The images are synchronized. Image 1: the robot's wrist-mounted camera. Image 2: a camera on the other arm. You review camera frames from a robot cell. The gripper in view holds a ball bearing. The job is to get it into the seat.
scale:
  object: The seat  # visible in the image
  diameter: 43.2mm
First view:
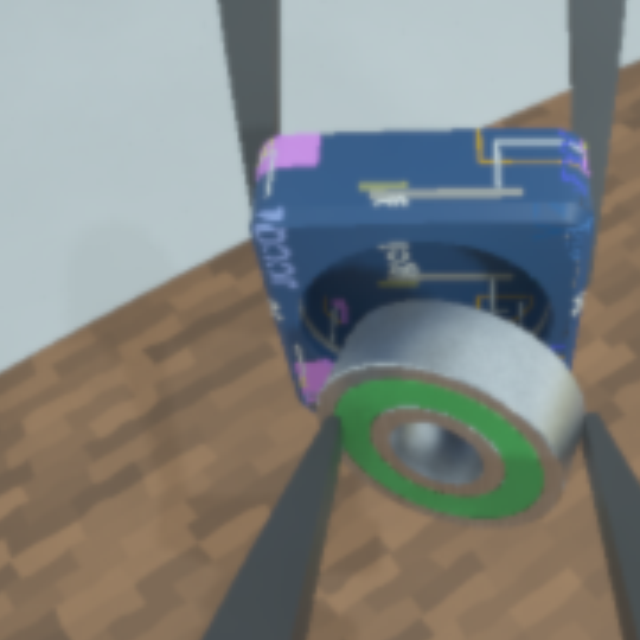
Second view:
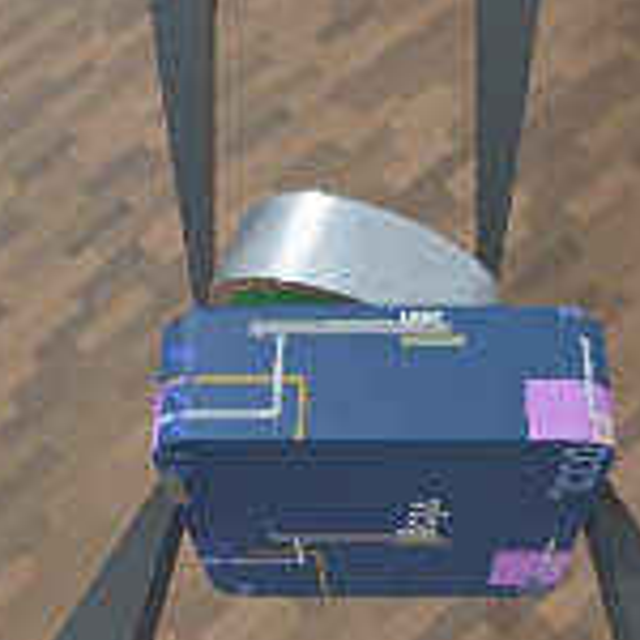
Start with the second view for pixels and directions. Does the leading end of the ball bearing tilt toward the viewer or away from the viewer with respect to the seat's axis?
away
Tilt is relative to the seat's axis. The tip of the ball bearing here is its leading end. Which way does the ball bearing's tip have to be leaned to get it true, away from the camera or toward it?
Toward
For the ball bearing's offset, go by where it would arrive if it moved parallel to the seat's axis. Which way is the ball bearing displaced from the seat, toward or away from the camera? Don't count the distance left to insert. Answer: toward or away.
away
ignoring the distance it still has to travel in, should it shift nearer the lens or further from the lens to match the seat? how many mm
nearer the lens, 5 mm
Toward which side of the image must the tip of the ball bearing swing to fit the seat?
Right
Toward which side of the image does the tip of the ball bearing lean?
Left
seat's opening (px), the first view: (424, 325)
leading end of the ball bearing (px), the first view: (463, 391)
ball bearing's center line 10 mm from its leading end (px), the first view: (443, 436)
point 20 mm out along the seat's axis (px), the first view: (423, 427)
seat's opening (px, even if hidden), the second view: (386, 403)
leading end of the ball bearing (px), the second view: (342, 351)
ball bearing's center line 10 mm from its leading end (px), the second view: (364, 292)
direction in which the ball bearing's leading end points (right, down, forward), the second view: [-0.33, 0.91, -0.25]
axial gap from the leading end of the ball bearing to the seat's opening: 11 mm
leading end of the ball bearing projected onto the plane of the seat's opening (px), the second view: (340, 417)
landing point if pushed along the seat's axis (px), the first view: (462, 339)
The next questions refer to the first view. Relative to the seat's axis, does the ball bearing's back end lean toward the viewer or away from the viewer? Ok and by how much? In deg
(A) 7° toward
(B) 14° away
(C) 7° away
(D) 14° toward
A
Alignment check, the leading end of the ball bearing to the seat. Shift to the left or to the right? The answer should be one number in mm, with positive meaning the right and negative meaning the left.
-7
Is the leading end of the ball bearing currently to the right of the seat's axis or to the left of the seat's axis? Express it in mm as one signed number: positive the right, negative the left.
7
